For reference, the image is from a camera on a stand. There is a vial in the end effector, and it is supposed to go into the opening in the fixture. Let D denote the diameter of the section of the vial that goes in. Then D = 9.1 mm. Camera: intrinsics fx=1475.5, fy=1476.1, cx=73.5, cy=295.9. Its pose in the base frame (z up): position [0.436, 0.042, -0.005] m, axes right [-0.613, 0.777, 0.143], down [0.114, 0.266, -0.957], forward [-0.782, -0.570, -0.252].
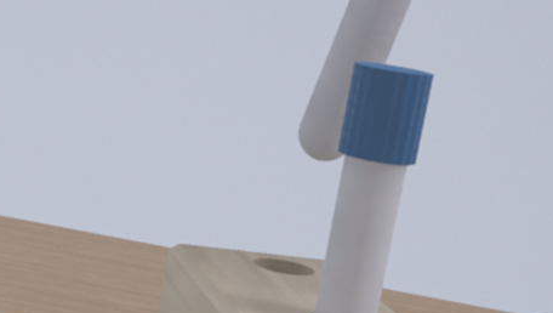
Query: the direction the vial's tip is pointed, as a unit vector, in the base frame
[0.05, -0.19, -0.98]
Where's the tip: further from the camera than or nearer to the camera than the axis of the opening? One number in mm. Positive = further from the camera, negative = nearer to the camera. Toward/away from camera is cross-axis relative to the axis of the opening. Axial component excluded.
-6.3
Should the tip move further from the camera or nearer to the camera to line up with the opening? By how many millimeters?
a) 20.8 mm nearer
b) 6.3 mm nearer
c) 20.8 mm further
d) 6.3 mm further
d
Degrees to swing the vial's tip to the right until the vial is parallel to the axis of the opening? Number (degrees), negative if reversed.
11
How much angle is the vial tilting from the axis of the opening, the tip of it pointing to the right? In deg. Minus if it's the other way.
-11
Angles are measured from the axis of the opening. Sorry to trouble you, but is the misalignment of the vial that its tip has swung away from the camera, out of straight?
Yes
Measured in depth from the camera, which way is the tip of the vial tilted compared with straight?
Away from the camera
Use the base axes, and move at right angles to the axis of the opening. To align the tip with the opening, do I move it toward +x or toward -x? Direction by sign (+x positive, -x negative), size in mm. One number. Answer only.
-4.7
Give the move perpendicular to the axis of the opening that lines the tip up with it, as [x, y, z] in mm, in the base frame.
[-4.7, -4.7, 0.0]
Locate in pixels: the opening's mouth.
(283, 266)
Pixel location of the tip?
(315, 158)
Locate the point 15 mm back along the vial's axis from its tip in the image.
(350, 73)
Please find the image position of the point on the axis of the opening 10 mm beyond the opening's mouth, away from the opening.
(294, 210)
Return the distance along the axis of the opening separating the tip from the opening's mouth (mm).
20.2 mm
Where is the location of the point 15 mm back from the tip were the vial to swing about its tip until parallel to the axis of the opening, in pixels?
(333, 67)
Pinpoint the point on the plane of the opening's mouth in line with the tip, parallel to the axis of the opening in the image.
(293, 276)
